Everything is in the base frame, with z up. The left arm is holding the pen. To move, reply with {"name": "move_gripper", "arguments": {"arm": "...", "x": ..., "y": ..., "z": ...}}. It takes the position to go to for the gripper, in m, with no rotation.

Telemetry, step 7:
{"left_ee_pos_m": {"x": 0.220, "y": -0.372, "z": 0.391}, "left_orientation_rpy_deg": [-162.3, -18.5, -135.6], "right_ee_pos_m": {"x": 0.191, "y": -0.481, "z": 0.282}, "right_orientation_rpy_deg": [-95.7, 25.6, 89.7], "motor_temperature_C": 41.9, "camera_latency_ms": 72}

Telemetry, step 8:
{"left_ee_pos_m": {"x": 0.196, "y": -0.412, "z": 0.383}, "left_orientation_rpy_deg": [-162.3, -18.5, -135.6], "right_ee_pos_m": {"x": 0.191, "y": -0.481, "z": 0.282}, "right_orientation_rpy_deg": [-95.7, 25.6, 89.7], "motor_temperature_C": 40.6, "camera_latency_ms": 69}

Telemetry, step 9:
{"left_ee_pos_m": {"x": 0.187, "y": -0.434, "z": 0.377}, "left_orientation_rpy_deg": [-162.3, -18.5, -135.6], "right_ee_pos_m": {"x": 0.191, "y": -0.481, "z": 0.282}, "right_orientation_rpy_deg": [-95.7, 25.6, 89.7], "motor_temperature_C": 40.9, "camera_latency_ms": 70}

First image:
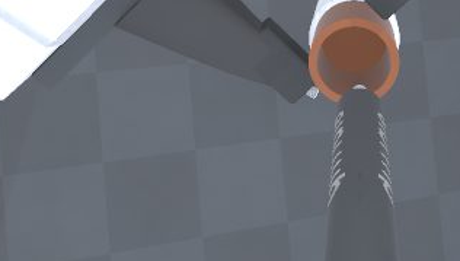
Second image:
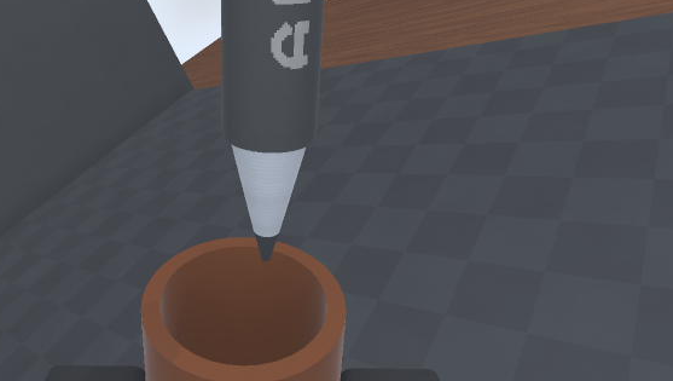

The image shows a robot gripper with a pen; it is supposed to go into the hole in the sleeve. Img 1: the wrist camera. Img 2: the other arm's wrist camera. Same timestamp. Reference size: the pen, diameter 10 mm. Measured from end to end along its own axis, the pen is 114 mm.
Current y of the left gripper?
-0.434 m
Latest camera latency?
70 ms
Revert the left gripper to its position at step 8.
{"name": "move_gripper", "arguments": {"arm": "left", "x": 0.196, "y": -0.412, "z": 0.383}}
